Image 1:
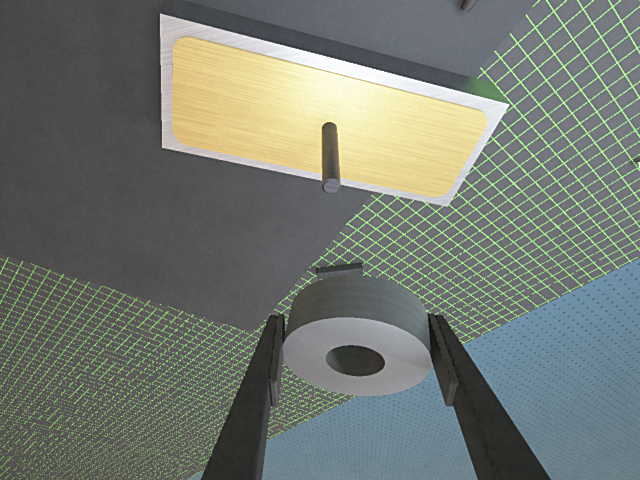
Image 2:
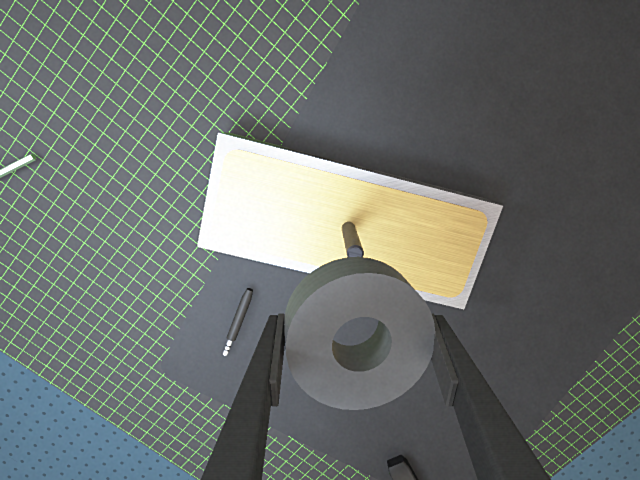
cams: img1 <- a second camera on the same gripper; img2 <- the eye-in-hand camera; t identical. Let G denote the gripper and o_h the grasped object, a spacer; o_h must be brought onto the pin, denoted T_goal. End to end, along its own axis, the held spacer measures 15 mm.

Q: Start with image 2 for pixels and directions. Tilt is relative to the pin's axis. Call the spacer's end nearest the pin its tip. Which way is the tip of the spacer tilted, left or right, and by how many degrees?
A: Left, 7 degrees

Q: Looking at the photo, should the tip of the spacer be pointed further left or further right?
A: It should be pointed further right.
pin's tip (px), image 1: (331, 187)
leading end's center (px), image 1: (357, 319)
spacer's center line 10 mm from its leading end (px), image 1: (355, 347)
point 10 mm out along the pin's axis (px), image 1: (331, 201)
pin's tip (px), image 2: (355, 253)
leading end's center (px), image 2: (352, 321)
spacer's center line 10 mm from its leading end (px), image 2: (358, 336)
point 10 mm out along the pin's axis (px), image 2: (357, 260)
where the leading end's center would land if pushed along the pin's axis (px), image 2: (341, 254)
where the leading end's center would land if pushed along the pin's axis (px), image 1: (347, 186)
